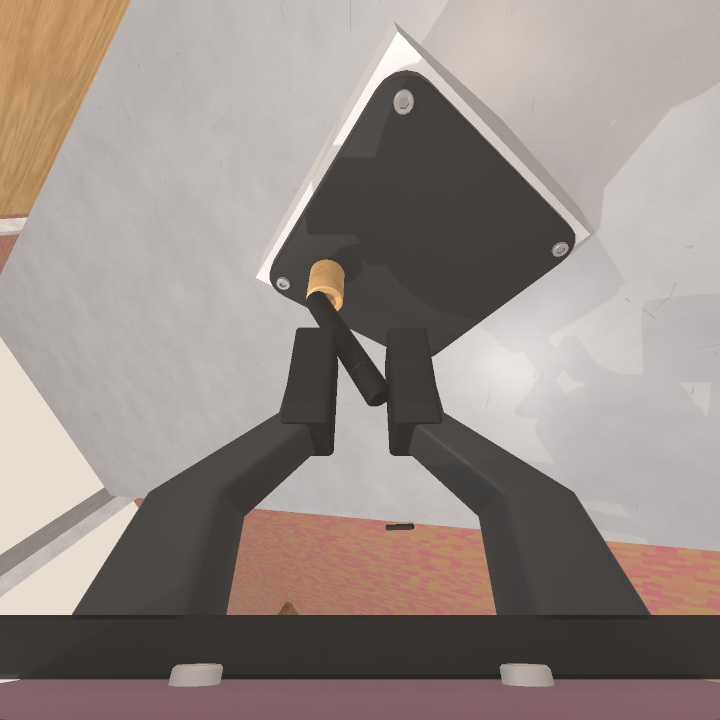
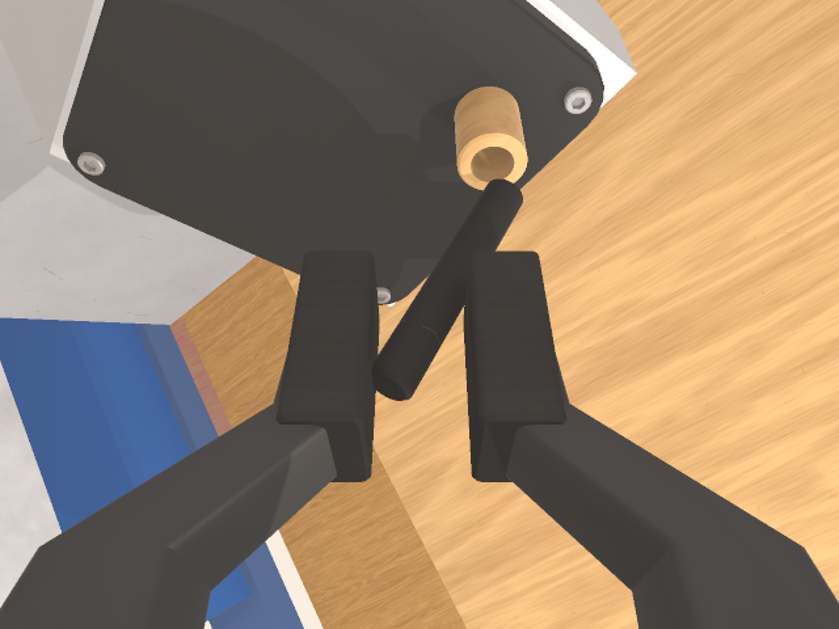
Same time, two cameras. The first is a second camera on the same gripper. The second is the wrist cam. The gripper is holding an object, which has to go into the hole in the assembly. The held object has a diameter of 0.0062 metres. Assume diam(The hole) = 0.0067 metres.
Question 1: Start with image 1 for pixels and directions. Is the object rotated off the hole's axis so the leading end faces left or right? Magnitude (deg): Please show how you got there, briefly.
Leading end at (315, 299)
30 mm back along its center line: (363, 372)
If it were straight, that would be at (303, 387)
The difference has a component of 57.1 px right
At about 4.43 px/mm, that's 57.1 / 4.43 = 12.9 mm
Its tail end leans asin(12.9 / 30) = 25° that way, so its leading end points left
=> 25 degrees left
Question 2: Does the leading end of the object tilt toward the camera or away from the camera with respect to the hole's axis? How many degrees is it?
8 degrees away
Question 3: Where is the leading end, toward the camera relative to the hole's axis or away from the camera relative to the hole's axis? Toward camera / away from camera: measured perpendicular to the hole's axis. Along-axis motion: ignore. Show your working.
Image 1: leading end at (315, 299), hole at (324, 301)
Image 2: leading end at (505, 193), hole at (492, 164)
Let g be the gap along the axis, d the offset away from image 1's camera, and s the offset to the right in image 1
s ≈ -2.6 mm
In image 1 it looks -0.3 mm out along the axis: 0.66 g + 0.76 d + 0.01 s = -0.3
In image 2 it looks 4.5 mm out along the axis: 0.61 g - 0.74 d - 0.28 s = 4.5
Solving: g = 2.8 mm, d = -2.8 mm
=> Toward
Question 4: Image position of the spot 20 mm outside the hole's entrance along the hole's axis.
(319, 353)
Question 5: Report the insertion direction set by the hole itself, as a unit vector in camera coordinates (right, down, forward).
[0.00, -0.77, 0.63]
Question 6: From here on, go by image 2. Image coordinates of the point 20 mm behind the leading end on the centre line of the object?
(450, 283)
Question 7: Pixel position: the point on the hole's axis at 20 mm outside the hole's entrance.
(503, 258)
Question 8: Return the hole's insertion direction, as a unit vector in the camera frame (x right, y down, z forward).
[0.00, -0.77, 0.63]
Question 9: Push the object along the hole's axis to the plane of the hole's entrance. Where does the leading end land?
(503, 181)
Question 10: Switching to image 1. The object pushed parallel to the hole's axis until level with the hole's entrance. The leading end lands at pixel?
(316, 293)
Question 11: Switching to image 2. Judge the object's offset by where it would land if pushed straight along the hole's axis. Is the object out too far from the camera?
Yes
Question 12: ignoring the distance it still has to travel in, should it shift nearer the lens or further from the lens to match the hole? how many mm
nearer the lens, 3.5 mm
